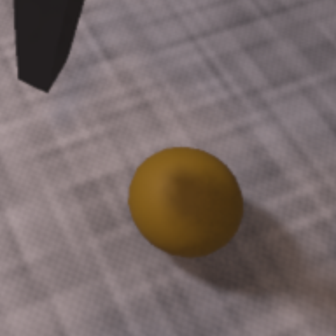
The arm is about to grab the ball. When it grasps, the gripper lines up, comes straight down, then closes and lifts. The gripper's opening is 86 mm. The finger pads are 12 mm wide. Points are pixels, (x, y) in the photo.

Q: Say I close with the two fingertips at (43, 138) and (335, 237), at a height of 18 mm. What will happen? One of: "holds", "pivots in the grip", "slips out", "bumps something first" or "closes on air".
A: holds
